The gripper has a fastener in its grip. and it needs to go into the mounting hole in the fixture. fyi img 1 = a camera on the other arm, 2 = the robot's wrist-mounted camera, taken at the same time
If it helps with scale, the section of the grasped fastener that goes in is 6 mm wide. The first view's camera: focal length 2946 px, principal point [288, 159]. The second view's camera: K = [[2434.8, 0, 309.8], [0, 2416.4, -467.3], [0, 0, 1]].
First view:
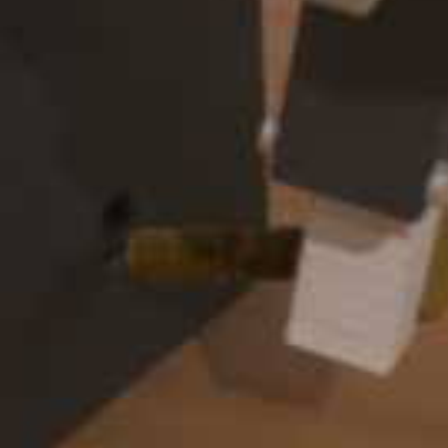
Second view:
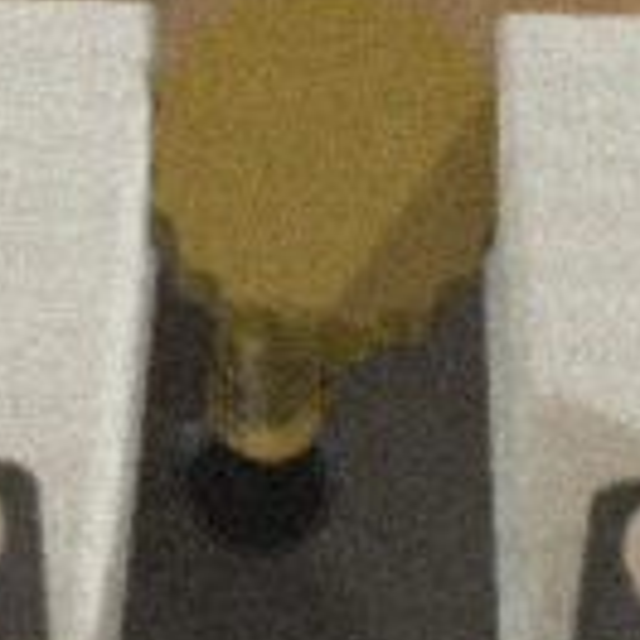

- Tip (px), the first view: [139, 255]
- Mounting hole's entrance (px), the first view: [117, 231]
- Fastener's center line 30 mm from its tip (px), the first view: [393, 252]
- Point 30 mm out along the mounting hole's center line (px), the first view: [373, 261]
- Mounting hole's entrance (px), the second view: [257, 470]
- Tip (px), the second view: [265, 400]
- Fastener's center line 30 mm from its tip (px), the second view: [319, 186]
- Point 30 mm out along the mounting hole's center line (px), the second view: [322, 186]
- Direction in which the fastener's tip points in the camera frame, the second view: [-0.09, 0.58, 0.81]
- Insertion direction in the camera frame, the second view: [-0.10, 0.68, 0.73]
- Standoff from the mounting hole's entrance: 2.5 mm
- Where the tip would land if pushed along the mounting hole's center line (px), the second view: [261, 420]
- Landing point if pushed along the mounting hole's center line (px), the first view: [118, 253]
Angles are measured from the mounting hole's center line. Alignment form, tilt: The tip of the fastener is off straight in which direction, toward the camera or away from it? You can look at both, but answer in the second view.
The tip is off straight by 7.2° away from the camera.
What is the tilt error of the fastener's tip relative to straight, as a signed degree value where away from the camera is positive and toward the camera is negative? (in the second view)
+7.2°
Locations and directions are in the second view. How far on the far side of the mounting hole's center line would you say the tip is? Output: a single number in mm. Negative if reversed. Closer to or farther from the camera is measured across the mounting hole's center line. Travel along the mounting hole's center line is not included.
2.5
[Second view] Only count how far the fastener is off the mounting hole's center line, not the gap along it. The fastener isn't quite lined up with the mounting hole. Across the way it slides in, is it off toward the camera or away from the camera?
away
